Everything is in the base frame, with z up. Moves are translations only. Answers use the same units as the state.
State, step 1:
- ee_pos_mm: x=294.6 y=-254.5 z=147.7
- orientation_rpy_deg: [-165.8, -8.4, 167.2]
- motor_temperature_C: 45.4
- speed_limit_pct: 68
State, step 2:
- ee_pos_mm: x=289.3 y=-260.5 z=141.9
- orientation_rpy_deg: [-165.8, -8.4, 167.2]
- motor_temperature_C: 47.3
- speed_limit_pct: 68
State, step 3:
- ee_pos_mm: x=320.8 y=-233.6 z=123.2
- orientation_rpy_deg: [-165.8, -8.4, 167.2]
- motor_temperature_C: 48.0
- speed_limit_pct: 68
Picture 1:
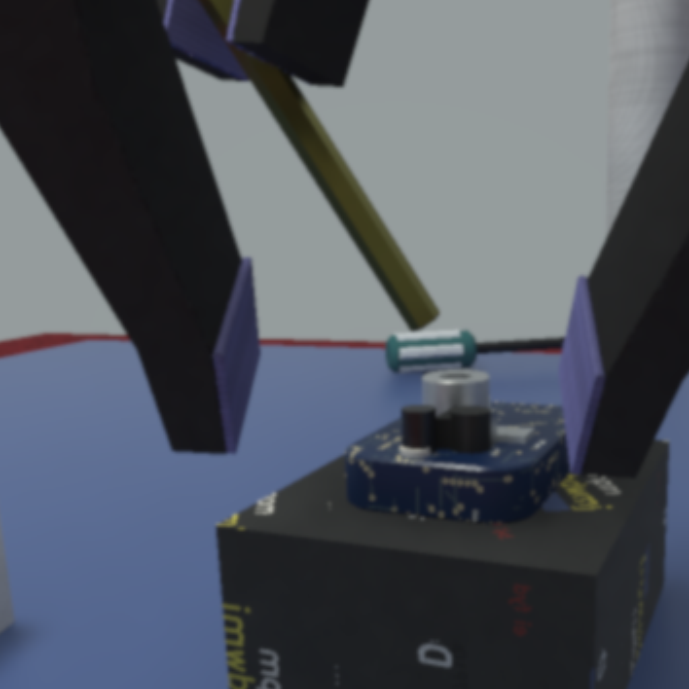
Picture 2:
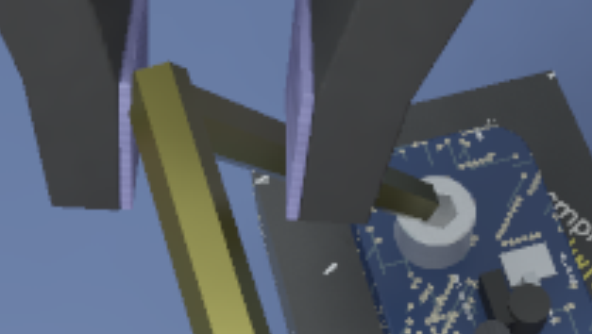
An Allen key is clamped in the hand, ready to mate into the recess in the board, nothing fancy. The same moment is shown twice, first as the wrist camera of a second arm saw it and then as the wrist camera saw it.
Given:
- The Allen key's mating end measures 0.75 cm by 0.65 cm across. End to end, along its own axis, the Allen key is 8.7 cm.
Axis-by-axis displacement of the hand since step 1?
x=26.2 y=20.9 z=-24.5
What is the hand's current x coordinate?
320.8
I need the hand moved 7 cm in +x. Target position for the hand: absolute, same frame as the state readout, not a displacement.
x=390.8 y=-233.6 z=123.2
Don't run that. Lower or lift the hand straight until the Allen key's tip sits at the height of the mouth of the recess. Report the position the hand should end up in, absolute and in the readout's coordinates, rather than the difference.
x=320.8 y=-233.6 z=111.5
